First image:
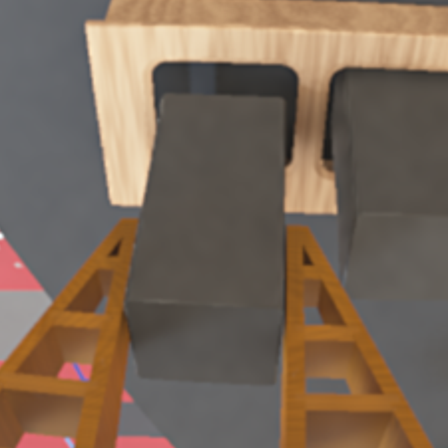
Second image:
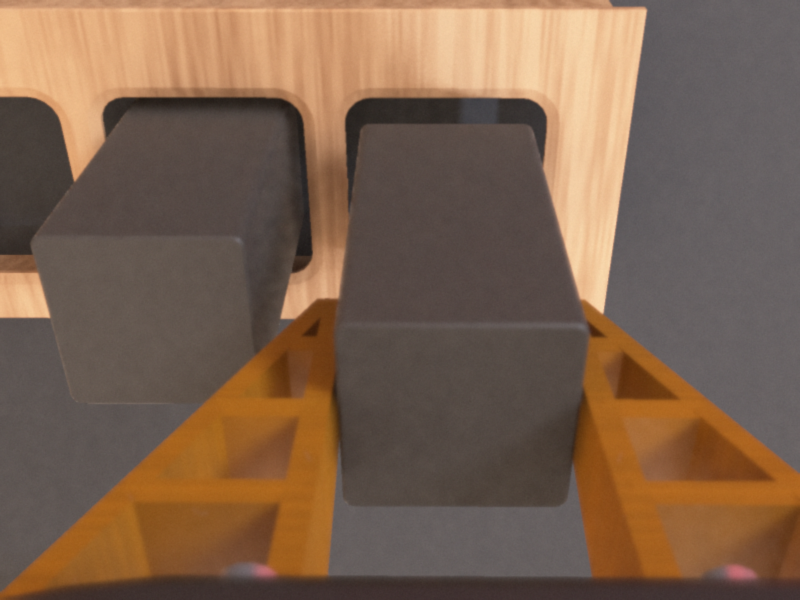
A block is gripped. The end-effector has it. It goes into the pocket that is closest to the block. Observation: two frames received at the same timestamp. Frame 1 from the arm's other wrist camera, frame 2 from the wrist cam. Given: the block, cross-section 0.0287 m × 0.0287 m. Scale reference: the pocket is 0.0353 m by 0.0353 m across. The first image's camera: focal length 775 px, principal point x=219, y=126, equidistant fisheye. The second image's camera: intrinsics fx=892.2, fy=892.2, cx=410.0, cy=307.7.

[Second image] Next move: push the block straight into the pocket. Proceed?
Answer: Yes. It's lined up and straight, so guide it straight in.
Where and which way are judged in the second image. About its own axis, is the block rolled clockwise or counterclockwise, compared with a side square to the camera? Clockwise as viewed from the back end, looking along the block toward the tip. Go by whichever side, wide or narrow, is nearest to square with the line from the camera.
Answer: clockwise
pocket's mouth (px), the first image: x=224, y=121
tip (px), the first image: x=223, y=140
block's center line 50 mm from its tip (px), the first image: x=208, y=309
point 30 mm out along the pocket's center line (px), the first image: x=216, y=210
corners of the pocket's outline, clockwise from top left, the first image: x=149, y=61, x=300, y=66, x=292, y=174, x=158, y=169
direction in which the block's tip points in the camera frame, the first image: [0.07, -0.66, 0.75]
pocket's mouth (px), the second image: x=444, y=193
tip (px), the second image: x=445, y=201
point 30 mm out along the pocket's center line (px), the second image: x=449, y=280
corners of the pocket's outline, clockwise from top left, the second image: x=342, y=99, x=550, y=99, x=534, y=277, x=350, y=276
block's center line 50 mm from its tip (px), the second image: x=455, y=377
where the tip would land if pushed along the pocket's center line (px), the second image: x=444, y=187
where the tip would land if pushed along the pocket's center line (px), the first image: x=225, y=125
